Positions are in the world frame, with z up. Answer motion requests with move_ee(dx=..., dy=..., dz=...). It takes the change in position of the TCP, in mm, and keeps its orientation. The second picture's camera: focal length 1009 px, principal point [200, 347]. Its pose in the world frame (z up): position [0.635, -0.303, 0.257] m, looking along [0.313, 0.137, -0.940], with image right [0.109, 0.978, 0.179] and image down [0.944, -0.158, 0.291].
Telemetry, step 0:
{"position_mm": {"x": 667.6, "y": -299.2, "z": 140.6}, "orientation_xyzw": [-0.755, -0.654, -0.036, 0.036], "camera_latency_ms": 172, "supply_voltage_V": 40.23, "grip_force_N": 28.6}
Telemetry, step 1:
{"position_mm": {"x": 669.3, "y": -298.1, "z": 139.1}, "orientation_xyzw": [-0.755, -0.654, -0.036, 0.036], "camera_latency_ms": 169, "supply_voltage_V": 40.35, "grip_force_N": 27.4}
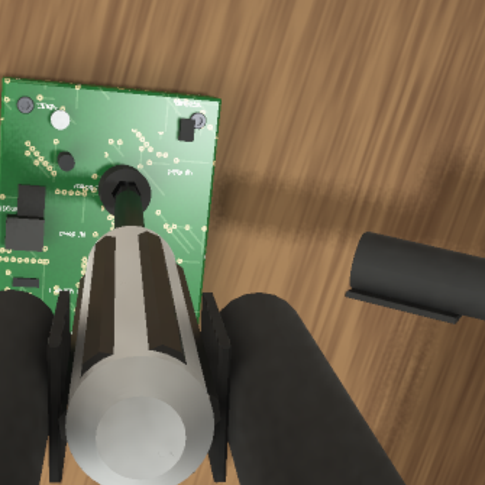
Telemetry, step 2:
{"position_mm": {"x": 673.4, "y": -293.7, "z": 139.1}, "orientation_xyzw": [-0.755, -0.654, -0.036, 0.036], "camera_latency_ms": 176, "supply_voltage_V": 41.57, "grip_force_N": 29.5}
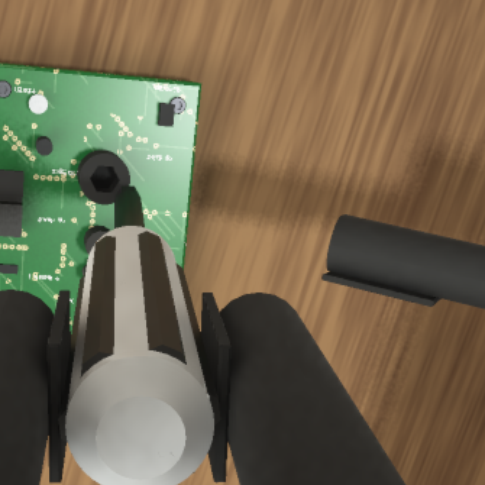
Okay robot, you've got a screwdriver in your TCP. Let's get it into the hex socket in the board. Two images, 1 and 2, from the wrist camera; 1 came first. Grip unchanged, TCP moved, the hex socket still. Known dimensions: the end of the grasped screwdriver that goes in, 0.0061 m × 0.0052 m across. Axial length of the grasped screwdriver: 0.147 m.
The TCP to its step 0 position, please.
move_ee(dx=-5.8, dy=-5.5, dz=1.5)
